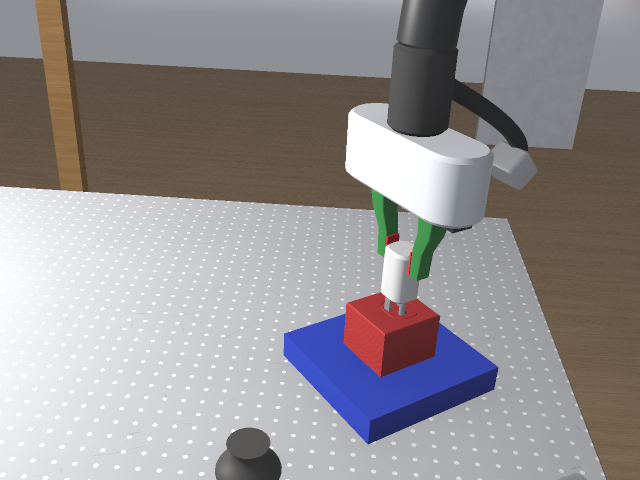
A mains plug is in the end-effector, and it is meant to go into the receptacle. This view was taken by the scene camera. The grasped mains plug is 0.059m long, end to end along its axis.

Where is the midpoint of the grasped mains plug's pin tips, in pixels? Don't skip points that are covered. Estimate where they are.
[396, 311]
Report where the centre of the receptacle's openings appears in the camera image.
[399, 308]
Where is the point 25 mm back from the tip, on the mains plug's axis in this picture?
[400, 285]
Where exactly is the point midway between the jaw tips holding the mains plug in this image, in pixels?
[402, 264]
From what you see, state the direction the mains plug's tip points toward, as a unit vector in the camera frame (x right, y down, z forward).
[-0.04, 0.88, 0.48]
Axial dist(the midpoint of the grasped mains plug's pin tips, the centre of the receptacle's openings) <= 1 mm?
yes
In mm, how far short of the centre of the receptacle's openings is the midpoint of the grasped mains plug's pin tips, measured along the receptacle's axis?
0.3 mm
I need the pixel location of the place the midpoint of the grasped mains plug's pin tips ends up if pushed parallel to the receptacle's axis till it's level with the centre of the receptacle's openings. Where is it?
[396, 311]
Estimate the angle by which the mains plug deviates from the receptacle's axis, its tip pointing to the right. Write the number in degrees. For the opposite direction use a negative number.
-0.5
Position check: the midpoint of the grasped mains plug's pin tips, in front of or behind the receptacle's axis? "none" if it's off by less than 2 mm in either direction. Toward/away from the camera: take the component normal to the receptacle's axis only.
in front
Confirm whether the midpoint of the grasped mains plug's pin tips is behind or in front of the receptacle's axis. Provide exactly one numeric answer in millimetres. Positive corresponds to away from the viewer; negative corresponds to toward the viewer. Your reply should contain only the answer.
-5.0
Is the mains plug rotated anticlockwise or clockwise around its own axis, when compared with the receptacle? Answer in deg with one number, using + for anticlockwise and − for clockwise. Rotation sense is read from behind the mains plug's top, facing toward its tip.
0.0
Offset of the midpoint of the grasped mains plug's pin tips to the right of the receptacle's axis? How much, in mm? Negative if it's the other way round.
-1.8
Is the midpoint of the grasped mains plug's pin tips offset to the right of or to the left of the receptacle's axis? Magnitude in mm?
1.8 mm left
